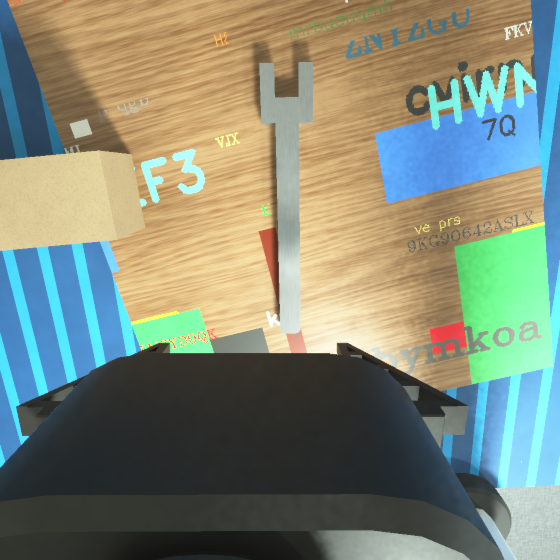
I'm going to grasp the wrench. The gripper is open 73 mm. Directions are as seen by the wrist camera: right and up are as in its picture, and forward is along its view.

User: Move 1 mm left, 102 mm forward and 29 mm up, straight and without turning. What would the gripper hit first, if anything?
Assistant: Nothing
